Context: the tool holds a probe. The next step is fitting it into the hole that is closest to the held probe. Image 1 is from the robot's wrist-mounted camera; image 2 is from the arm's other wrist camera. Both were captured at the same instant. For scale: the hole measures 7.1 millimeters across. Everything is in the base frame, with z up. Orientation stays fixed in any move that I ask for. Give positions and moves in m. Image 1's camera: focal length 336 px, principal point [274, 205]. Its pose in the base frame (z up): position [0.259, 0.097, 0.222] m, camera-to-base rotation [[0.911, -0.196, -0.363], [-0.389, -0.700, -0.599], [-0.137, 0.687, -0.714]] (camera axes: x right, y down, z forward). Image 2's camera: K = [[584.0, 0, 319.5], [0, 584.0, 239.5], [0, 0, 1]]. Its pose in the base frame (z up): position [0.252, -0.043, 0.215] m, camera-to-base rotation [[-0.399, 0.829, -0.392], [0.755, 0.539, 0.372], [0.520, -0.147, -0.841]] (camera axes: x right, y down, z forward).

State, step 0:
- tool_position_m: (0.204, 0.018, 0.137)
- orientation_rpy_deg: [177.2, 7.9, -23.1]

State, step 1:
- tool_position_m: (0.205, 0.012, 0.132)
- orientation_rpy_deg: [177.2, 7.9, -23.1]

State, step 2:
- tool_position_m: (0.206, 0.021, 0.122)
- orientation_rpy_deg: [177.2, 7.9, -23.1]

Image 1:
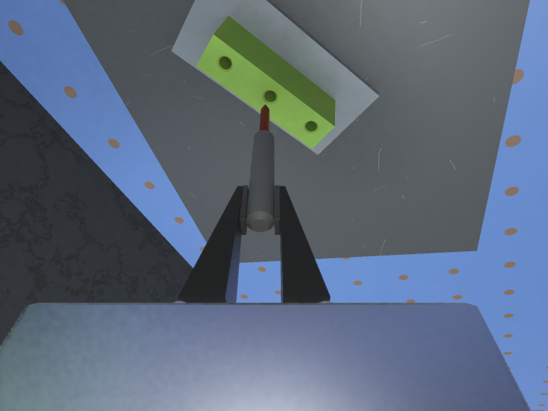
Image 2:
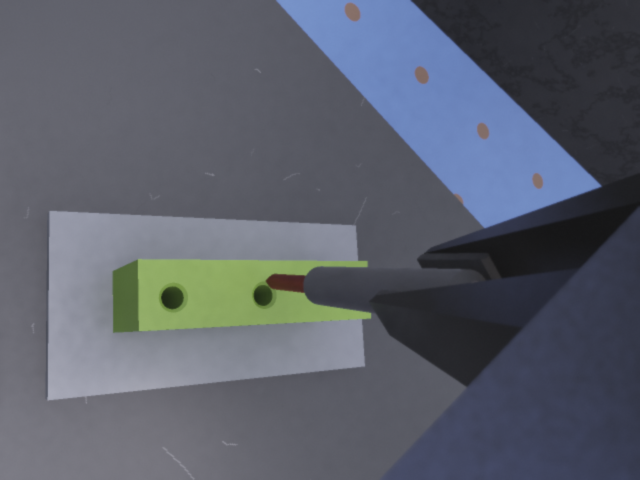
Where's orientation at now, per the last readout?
[177.2, 7.9, -23.1]
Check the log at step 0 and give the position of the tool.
(0.204, 0.018, 0.137)
